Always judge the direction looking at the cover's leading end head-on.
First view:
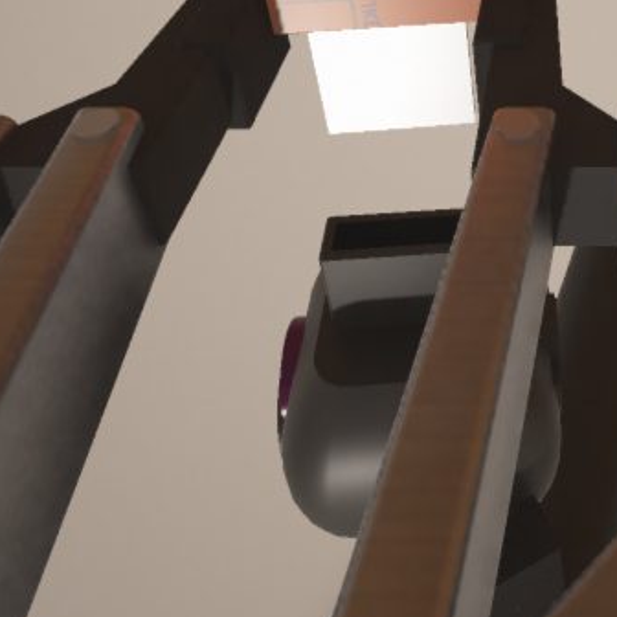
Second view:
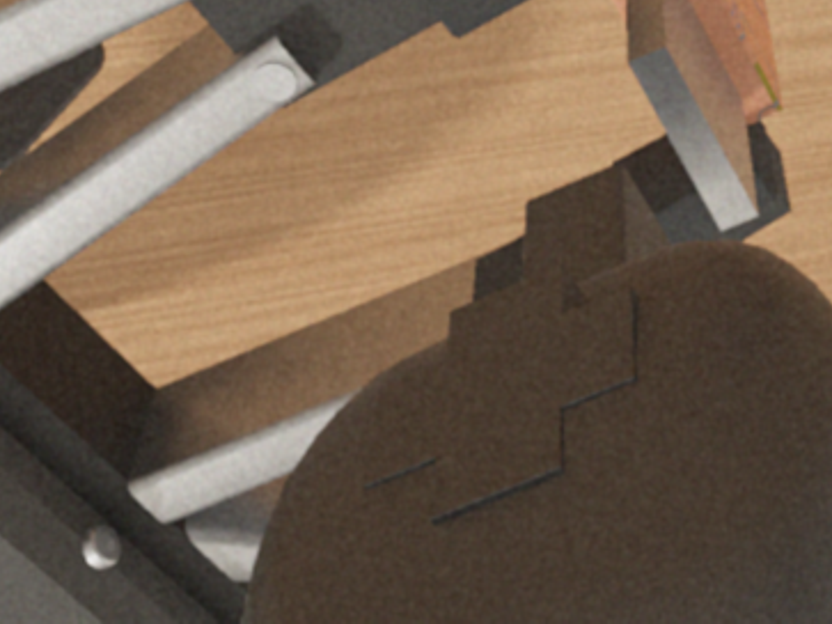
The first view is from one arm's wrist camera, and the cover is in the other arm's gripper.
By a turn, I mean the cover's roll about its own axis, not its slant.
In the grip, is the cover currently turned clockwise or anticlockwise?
Clockwise
